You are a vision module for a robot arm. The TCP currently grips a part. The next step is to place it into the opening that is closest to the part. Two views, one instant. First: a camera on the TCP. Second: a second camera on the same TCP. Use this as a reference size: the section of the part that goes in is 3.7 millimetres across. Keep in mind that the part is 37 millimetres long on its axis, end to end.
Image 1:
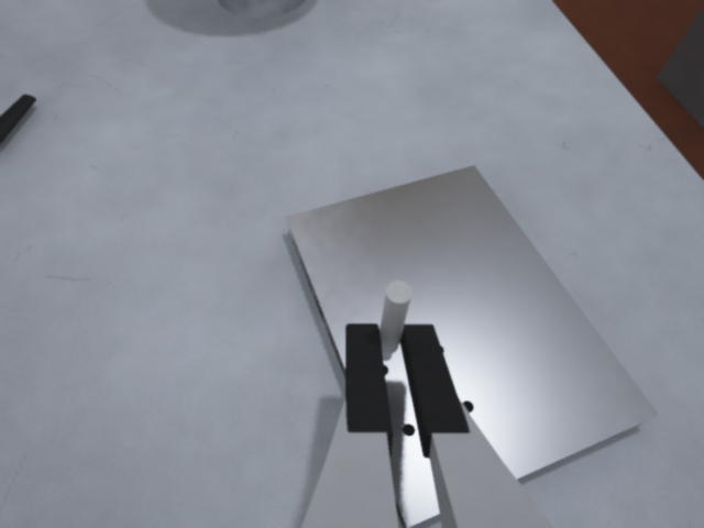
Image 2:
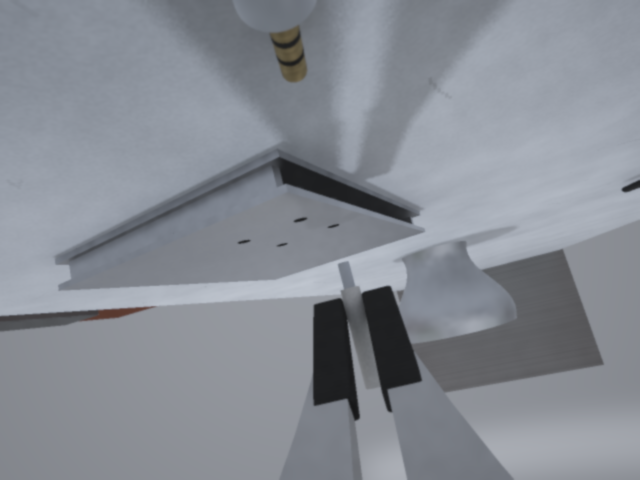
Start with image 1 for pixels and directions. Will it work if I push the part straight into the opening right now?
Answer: Yes. It's lined up and straight, so guide it straight in.
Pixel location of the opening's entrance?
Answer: x=382, y=370
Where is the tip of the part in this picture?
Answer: x=385, y=355
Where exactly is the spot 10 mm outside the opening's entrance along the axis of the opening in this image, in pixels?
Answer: x=385, y=358
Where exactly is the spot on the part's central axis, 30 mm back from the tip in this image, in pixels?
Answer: x=395, y=307
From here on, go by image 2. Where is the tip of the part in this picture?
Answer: x=343, y=262
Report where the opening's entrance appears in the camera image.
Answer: x=333, y=226
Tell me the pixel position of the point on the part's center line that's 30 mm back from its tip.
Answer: x=368, y=361
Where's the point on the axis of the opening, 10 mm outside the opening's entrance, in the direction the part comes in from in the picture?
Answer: x=341, y=257
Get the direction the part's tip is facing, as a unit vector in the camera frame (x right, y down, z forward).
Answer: [-0.24, -0.95, 0.18]
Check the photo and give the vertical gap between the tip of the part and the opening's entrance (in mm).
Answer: 12 mm
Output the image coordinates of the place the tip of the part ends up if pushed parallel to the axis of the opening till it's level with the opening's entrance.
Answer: x=333, y=226
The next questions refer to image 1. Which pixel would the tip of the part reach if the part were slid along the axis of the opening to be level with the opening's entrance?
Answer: x=382, y=369
